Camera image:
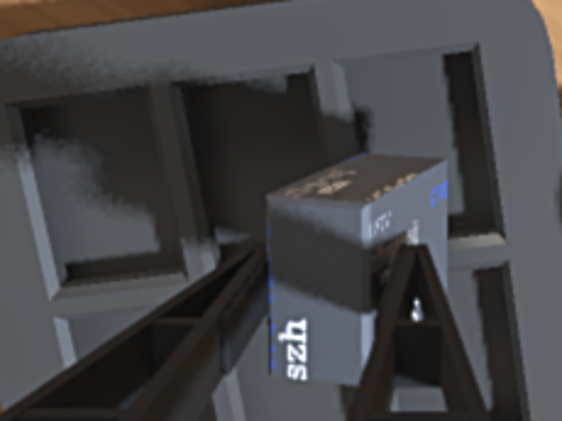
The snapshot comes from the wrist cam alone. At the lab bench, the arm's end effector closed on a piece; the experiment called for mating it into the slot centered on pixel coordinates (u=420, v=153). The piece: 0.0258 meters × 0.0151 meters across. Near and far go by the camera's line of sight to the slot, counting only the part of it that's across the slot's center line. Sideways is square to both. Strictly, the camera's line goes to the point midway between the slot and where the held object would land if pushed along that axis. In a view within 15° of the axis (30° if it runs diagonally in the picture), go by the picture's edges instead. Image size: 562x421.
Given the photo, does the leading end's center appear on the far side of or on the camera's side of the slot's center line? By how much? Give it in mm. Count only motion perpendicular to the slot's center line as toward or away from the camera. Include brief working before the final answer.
Leading end at (405, 230), slot at (420, 153)
Gap along the axis ≈ 7.2 mm
Pushed straight in, it lands at (409, 217)
Its miss has a component of 64.1 px away from the camera
Scale that way ≈ 5.51 px/mm
Offset = 64.1 / 5.51 = 11.6 mm
=> far side, 11.6 mm
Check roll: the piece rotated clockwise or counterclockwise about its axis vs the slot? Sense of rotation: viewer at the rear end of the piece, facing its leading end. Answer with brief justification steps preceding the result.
Across its leading end, its midline runs from (405, 299) to (405, 159)
Matched to the slot, that would run from (414, 299) to (396, 160)
So it's rolled about 8° clockwise
=> clockwise
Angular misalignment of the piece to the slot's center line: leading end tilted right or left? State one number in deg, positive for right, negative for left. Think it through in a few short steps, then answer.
Leading end at (405, 230)
30 mm back along its center line: (333, 280)
If it were straight, that would be at (384, 294)
The difference has a component of 52.4 px left
At about 7.09 px/mm, that's 52.4 / 7.09 = 7.4 mm
Its rear end leans asin(7.4 / 30) = 14° that way, so its leading end points right
=> 14
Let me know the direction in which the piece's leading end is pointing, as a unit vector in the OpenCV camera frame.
[0.24, -0.13, 0.96]
